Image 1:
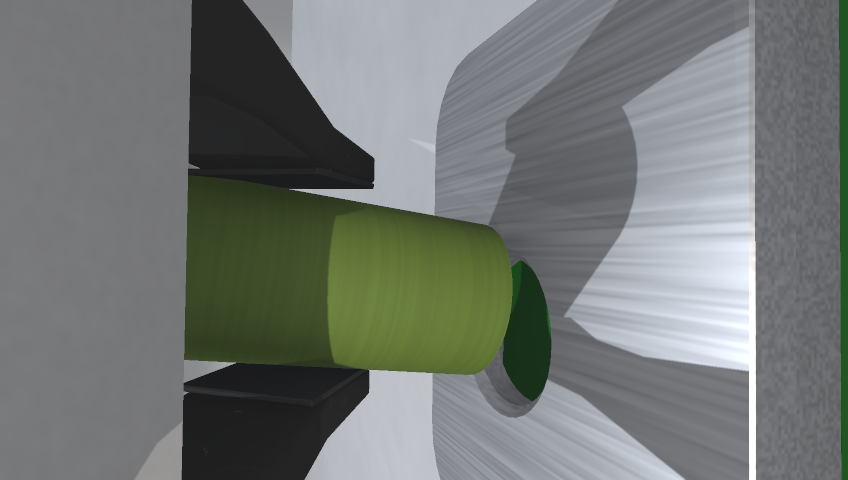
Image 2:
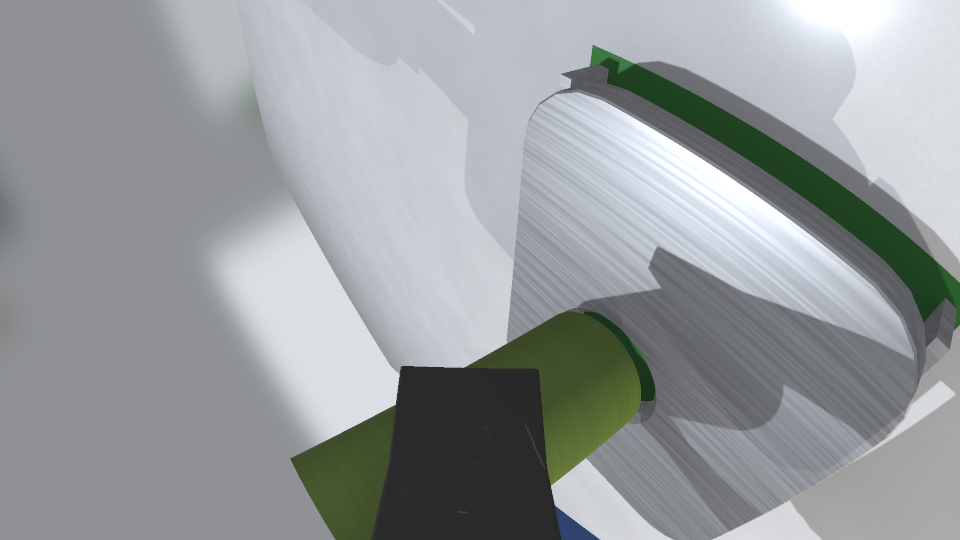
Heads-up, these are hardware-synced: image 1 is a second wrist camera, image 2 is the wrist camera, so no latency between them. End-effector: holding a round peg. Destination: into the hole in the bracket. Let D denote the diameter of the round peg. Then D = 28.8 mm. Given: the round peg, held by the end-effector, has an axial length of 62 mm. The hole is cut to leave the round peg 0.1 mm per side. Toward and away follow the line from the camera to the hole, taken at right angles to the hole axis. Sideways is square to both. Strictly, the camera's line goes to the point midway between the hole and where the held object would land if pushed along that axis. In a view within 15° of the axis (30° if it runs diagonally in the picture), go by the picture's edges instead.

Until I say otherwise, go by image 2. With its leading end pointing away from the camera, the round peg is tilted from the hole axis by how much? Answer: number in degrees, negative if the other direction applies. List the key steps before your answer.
If it were straight, the round peg would be seen about 61° from end-on
It's seen about 54° from end-on
Its rear end leans 61 - 54 = 7° towards the camera, so its leading end points away from the camera
=> 7

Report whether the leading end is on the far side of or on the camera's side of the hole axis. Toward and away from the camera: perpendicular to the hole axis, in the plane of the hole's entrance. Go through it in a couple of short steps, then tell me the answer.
Image 2: leading end at (588, 370), hole at (603, 368)
Image 1: leading end at (471, 297), hole at (501, 330)
Let g be the gap along the axis, d the offset away from image 2's camera, and s the offset downward in image 2
s ≈ -1.5 mm
In image 2 it looks 2.8 mm out along the axis: 0.86 g + 0.5 d = 2.8
In image 1 it looks -6.4 mm across the axis (down is positive): 0.9 d + 0.44 s = -6.4
Solving: g = 7.0 mm, d = -6.4 mm
=> Camera's side

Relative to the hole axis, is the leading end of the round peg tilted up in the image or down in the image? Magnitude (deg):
1° down

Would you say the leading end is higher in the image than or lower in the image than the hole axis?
Higher
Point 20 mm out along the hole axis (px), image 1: (406, 335)
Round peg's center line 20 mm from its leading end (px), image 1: (372, 286)
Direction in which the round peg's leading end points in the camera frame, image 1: [0.91, 0.15, 0.38]
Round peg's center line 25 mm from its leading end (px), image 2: (502, 430)
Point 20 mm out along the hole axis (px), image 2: (540, 415)
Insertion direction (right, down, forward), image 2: [0.81, -0.43, 0.40]
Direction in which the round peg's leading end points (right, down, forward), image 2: [0.79, -0.35, 0.50]
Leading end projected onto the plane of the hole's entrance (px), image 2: (610, 354)
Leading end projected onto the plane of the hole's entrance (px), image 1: (502, 297)

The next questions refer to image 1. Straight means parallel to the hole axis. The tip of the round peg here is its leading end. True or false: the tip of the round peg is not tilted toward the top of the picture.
True
